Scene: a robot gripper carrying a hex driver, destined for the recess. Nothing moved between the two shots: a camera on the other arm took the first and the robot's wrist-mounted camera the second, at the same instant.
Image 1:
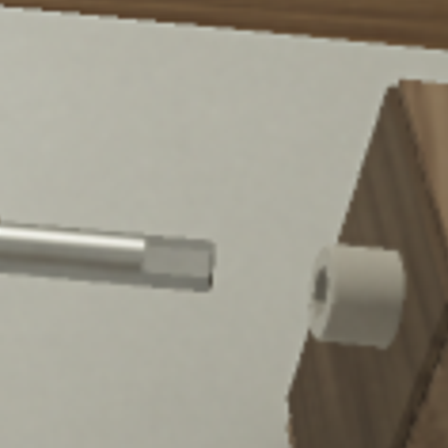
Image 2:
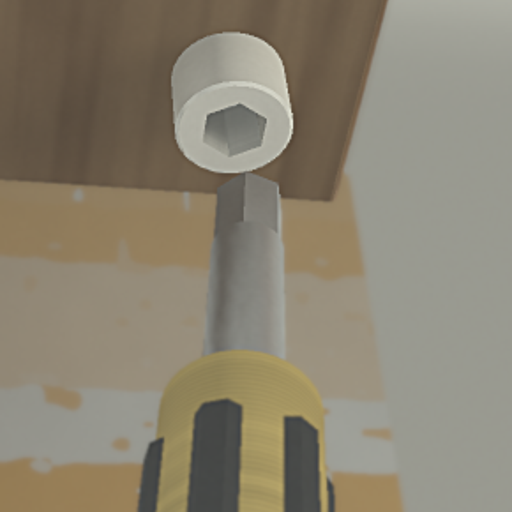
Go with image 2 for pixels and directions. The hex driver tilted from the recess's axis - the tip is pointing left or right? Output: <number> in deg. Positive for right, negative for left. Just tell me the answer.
5
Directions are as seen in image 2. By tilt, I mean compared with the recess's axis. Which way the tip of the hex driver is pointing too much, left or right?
It points too much to the right.
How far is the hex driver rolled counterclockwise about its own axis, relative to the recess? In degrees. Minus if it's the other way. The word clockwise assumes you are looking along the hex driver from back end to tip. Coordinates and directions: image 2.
15
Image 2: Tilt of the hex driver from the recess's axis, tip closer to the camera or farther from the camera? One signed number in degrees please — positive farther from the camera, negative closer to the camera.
9
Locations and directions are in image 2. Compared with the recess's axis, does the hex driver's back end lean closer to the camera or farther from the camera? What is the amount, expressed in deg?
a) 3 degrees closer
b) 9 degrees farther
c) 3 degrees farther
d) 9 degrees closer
d
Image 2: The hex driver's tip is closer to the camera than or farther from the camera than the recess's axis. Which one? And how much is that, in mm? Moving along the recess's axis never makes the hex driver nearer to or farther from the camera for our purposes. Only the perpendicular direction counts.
Closer, 3.0 mm
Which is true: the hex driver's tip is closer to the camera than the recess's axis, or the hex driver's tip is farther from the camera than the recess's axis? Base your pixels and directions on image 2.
Closer
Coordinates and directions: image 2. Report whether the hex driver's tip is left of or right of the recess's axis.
Right
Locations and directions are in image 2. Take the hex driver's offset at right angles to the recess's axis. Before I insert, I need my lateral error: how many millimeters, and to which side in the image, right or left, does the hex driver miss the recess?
0.7 mm, right
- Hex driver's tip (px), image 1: (213, 266)
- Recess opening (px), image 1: (320, 291)
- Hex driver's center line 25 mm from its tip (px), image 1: (40, 251)
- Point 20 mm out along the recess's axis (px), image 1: (183, 277)
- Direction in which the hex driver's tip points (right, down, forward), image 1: [0.99, 0.09, -0.08]
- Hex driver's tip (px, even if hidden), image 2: (249, 198)
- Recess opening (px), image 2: (234, 130)
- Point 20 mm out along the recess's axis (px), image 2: (249, 249)
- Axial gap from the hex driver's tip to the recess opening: 15.4 mm
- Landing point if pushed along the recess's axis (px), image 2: (238, 109)
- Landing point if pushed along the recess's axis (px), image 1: (317, 277)
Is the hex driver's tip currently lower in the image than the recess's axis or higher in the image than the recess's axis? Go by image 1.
Higher
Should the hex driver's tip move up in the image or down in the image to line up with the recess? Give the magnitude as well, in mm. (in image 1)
Down, 1.9 mm
